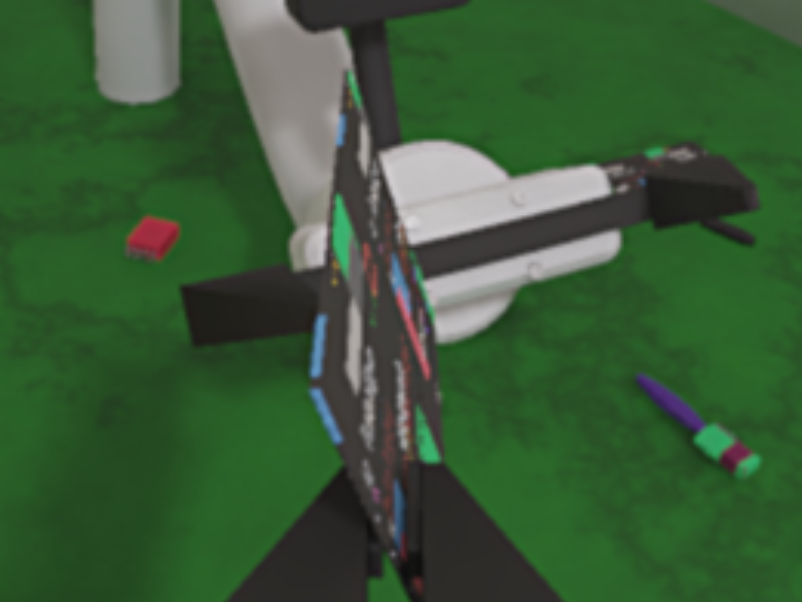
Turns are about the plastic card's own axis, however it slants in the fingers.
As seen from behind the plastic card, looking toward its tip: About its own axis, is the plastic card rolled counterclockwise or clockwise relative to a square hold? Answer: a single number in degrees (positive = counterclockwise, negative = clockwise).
16.8

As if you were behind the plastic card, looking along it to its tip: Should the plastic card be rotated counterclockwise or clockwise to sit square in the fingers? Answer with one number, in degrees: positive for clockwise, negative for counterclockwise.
16.8
